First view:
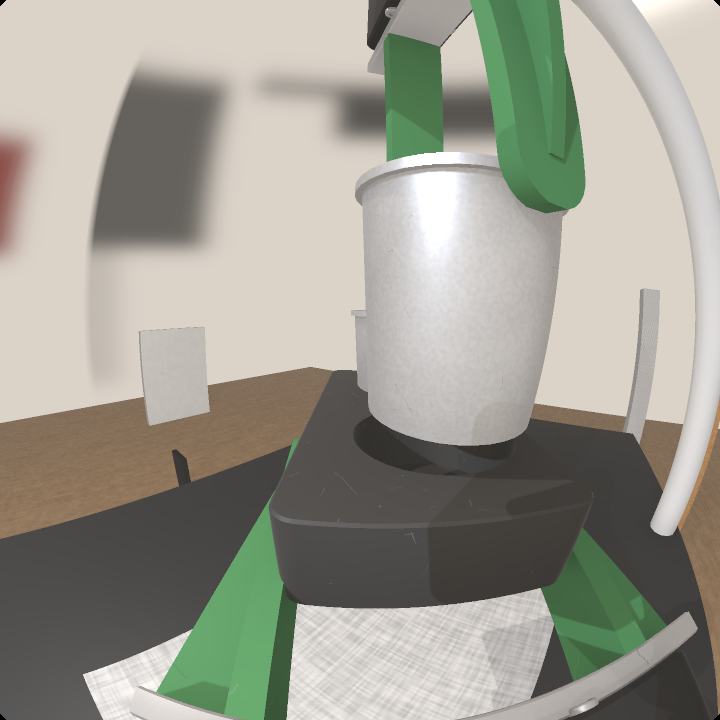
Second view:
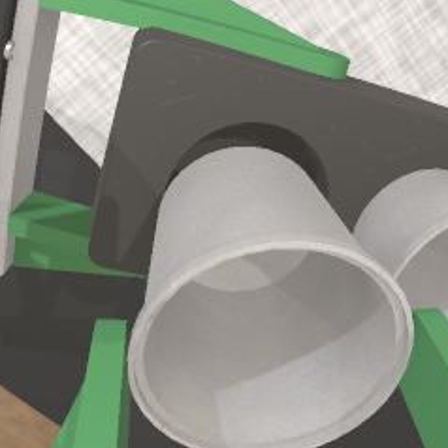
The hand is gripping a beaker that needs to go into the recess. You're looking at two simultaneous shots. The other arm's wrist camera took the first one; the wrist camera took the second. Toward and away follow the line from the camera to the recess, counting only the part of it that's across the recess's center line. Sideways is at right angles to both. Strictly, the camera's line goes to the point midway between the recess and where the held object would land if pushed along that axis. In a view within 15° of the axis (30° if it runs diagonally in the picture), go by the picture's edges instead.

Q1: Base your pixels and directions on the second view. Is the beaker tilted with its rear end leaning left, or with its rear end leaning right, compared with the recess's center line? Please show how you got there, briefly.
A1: Leading end at (240, 224)
30 mm back along its center line: (259, 301)
If it were straight, that would be at (268, 302)
The difference has a component of 8.4 px left
At about 5.44 px/mm, that's 8.4 / 5.44 = 1.5 mm
Its rear end leans asin(1.5 / 30) = 3° that way, so its leading end points right
Final answer: left
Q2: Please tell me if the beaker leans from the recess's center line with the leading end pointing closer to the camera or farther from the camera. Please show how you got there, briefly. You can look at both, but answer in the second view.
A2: If it were straight, the beaker would be seen about 31° from end-on
It's seen about 29° from end-on
Its rear end leans 31 - 29 = 2° closer to the camera, so its leading end points farther from the camera
Final answer: farther
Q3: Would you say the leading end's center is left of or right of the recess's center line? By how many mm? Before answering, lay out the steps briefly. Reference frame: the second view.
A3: Leading end at (240, 224), recess at (248, 202)
Gap along the axis ≈ 7.9 mm
Pushed straight in, it lands at (234, 208)
Its miss has a component of 14.5 px left
Scale that way ≈ 4.18 px/mm
Offset = 14.5 / 4.18 = 3.5 mm
Final answer: 3.5 mm left
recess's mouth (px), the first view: (434, 434)
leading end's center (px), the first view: (449, 407)
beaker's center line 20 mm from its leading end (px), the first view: (458, 321)
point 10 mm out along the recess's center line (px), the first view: (438, 395)
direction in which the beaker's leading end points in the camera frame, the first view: [-0.03, 0.97, 0.23]
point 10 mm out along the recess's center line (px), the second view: (256, 222)
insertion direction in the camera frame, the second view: [-0.09, -0.42, 0.91]
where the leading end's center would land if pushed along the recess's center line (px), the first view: (445, 438)
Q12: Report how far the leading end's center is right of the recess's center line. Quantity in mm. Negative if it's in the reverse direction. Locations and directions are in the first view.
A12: 2.8
